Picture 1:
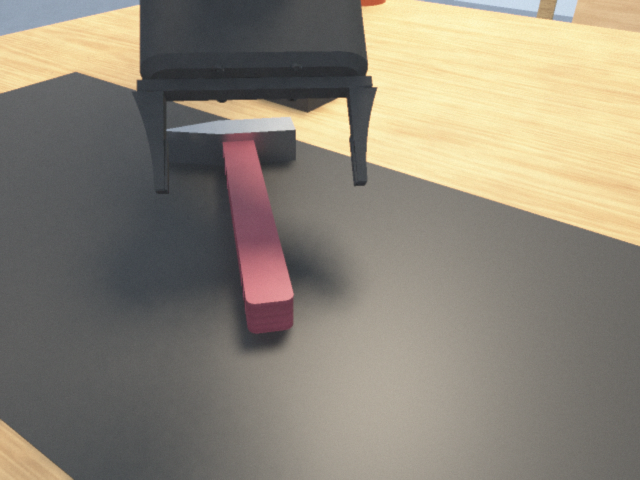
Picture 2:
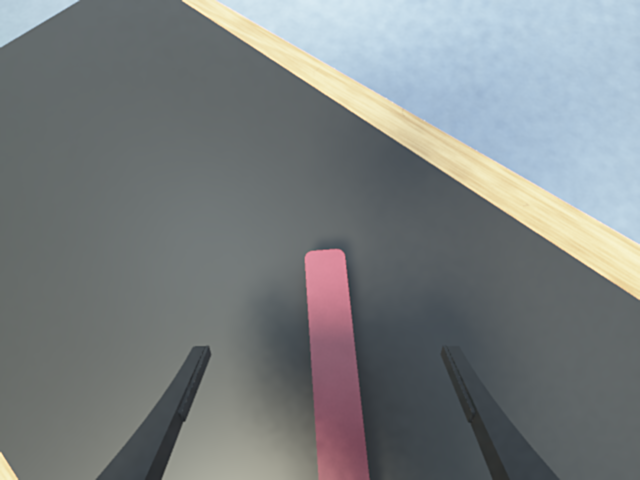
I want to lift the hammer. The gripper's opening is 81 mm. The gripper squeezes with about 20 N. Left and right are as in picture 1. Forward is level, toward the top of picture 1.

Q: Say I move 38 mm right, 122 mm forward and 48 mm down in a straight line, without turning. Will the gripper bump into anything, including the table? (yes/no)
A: yes
